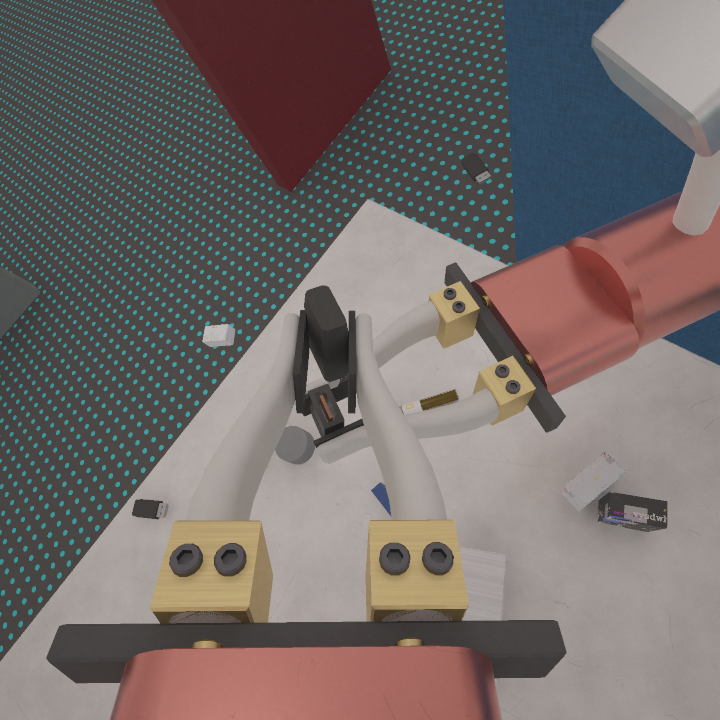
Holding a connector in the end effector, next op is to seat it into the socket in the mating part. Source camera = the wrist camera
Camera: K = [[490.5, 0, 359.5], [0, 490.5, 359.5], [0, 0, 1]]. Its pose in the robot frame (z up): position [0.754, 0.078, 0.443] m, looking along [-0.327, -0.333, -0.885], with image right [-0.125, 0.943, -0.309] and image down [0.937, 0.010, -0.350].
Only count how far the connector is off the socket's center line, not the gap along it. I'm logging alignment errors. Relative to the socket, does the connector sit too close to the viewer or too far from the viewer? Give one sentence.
It sits too far from the viewer.
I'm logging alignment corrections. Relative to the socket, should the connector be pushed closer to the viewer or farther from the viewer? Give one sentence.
It should be pushed closer to the viewer.
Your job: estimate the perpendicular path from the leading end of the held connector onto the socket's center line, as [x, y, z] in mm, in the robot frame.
[1.2, -1.7, 0.8]
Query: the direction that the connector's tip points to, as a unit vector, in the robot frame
[0.20, -0.30, -0.93]
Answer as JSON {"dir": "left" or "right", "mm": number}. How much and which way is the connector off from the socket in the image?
{"dir": "right", "mm": 2}
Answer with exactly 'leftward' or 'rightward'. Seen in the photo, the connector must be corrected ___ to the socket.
leftward
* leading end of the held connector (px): x=329, y=371
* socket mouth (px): x=326, y=405
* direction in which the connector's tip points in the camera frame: [-0.02, 0.51, 0.86]
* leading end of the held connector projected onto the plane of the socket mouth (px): x=331, y=403
